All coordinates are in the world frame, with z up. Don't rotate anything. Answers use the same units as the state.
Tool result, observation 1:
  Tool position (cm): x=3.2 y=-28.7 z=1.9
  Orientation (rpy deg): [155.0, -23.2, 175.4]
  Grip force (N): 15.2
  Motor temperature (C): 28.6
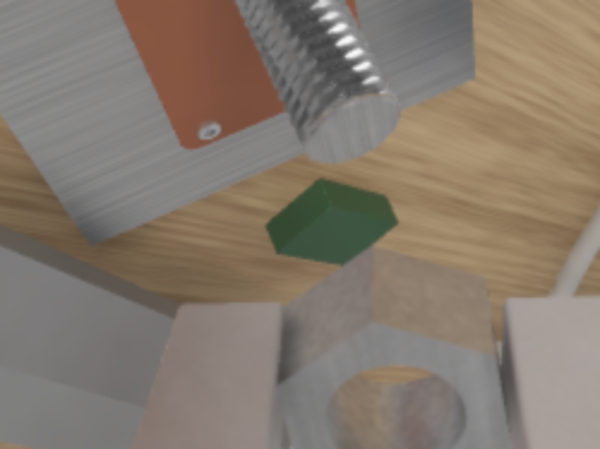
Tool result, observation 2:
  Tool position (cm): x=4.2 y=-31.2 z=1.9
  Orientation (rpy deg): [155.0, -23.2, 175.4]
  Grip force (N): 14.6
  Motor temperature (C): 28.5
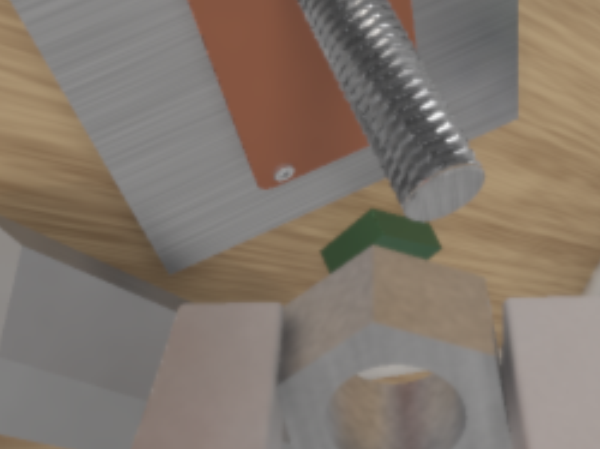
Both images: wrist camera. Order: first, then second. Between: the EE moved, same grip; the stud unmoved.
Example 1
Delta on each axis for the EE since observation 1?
x=1.0 y=-2.5 z=0.0
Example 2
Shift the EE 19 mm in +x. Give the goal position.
x=6.1 y=-31.2 z=1.9
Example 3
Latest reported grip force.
14.6 N
